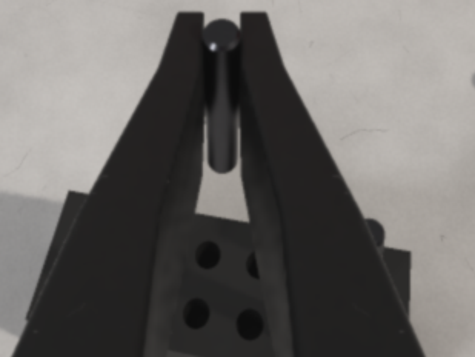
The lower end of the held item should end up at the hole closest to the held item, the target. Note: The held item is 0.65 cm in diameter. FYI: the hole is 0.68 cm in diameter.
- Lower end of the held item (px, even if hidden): (222, 159)
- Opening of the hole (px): (259, 264)
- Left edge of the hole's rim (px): (246, 267)
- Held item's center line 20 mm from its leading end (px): (222, 112)
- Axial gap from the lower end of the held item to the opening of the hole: 59.9 mm
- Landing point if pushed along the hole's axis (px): (242, 265)
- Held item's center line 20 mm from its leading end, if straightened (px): (213, 112)
